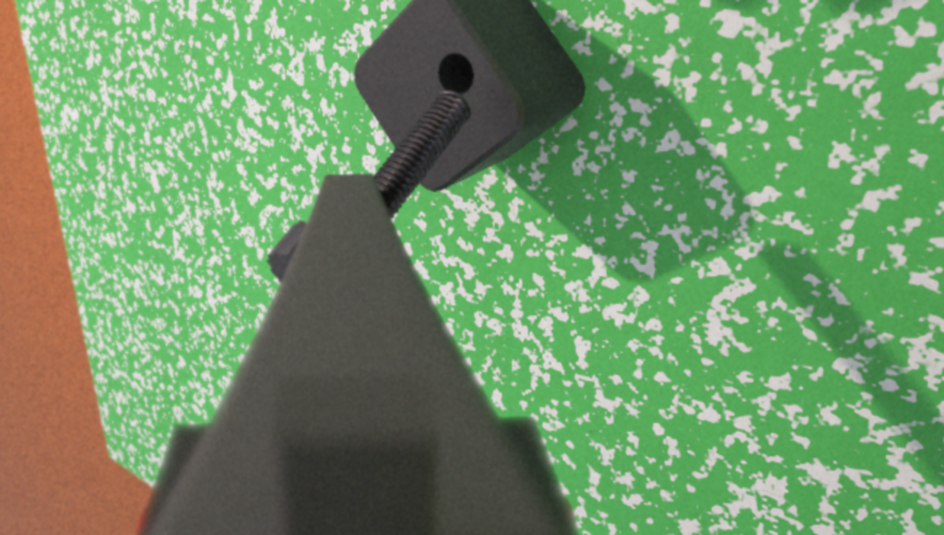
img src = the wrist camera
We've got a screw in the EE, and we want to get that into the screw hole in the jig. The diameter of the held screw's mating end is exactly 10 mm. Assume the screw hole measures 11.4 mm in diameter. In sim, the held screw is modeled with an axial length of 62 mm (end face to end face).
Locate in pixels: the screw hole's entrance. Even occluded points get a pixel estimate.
[455, 74]

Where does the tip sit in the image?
[455, 104]

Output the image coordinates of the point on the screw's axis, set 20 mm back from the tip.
[413, 158]

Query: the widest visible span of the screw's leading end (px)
38

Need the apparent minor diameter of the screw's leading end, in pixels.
23

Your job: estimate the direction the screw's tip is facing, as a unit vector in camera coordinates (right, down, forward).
[0.57, -0.71, 0.41]

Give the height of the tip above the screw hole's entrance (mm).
13

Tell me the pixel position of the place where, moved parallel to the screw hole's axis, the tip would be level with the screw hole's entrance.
[482, 95]

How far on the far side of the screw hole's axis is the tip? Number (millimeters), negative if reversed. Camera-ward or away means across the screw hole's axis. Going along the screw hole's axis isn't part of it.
-6

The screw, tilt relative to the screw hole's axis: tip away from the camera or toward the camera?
Toward

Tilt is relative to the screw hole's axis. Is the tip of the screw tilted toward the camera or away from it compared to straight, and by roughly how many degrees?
Toward the camera, 13°

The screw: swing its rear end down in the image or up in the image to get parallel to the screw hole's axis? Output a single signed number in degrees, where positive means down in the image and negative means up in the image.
-27

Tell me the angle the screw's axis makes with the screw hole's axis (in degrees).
29
